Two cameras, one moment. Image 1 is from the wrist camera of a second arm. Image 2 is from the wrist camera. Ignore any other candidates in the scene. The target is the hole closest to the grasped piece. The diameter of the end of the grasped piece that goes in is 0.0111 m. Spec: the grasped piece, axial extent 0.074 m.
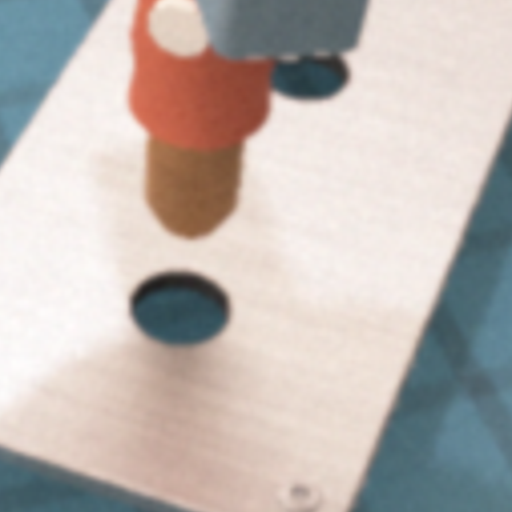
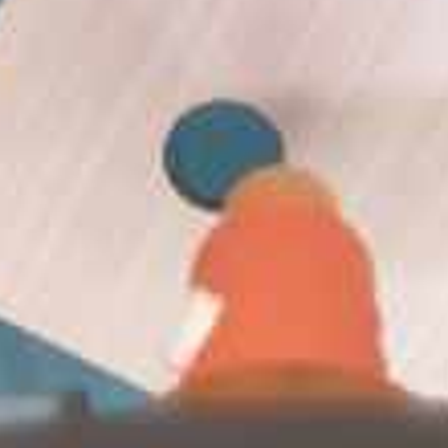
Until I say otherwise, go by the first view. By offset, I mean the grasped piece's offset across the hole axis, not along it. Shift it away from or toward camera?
Toward
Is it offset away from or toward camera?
Away
